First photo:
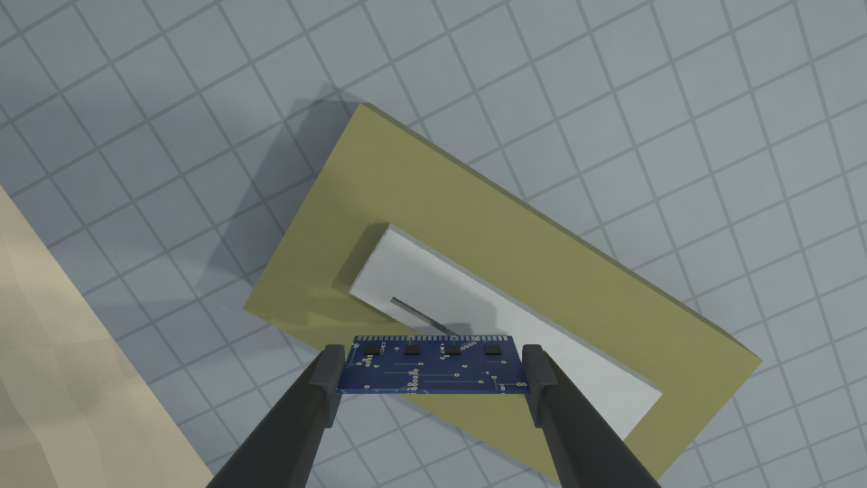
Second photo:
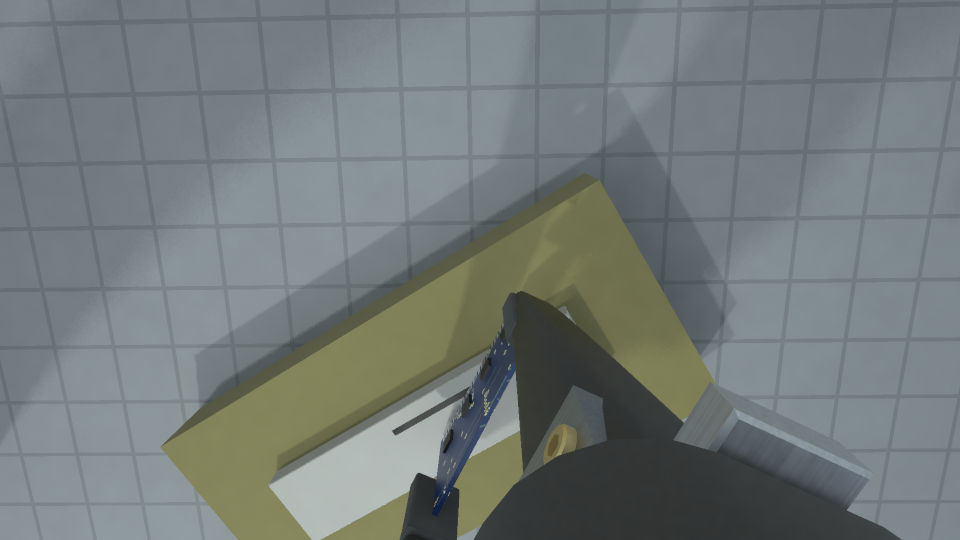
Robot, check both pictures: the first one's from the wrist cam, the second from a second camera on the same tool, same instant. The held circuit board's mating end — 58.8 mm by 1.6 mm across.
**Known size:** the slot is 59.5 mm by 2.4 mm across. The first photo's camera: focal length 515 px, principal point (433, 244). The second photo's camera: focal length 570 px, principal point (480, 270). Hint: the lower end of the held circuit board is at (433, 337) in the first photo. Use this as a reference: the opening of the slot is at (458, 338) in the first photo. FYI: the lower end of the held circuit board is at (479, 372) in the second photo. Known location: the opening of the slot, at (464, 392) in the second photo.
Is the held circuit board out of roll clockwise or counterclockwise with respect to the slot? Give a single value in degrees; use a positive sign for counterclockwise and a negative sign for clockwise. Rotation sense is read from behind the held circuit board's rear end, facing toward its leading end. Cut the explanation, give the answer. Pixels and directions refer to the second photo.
32

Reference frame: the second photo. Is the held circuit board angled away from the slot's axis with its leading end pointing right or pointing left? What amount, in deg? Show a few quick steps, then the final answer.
Leading end at (479, 372)
30 mm back along its center line: (479, 416)
If it were straight, that would be at (477, 416)
The difference has a component of 2.0 px right
At about 3.48 px/mm, that's 2.0 / 3.48 = 0.6 mm
Its rear end leans asin(0.6 / 30) = 1° that way, so its leading end points left
So: left, 1 degree

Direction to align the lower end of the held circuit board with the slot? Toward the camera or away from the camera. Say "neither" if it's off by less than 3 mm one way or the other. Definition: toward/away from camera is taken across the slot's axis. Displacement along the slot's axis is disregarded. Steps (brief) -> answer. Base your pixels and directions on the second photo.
The second photo: leading end at (479, 372), slot at (464, 392)
The first photo: leading end at (433, 337), slot at (458, 338)
Let g be the gap along the axis, d the offset away from the second photo's camera, and s the offset to the right in the second photo
s ≈ 4.5 mm
In the second photo it looks -7.1 mm out along the axis: 0.44 g + 0.9 d - 0.02 s = -7.1
In the first photo it looks -1.2 mm out along the axis: 0.44 g - 0.23 d - 0.87 s = -1.2
Solving: g = 1.7 mm, d = -8.6 mm
So: away

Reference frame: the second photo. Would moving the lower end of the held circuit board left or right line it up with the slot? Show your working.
Leading end at (479, 372), slot at (464, 392)
Gap along the axis ≈ 1.6 mm
Pushed straight in, it lands at (479, 370)
Its miss has a component of 13.1 px right
Scale that way ≈ 2.91 px/mm
Offset = 13.1 / 2.91 = 4.5 mm
So: left

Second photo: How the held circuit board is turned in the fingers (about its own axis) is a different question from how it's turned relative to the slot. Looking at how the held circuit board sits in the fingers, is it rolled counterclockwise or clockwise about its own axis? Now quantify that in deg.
0 degrees

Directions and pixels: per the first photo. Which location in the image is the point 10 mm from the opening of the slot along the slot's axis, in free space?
(460, 350)

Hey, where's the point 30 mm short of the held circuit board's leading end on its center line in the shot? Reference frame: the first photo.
(433, 377)

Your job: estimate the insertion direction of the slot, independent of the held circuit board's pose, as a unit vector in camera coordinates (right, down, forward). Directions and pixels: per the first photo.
[0.00, -0.27, 0.96]

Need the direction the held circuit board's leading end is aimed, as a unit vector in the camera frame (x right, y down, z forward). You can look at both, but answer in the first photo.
[0.00, -0.25, 0.97]

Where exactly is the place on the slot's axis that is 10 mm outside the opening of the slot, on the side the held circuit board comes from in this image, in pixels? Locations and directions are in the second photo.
(463, 406)

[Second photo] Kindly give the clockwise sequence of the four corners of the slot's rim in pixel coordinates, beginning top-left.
(392, 430), (536, 348), (540, 353), (395, 435)

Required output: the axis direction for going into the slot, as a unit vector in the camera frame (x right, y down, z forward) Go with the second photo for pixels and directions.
[0.02, -0.24, 0.97]

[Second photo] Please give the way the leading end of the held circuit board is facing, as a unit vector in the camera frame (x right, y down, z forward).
[0.00, -0.25, 0.97]

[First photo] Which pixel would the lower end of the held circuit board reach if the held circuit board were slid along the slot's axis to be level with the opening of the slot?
(433, 335)
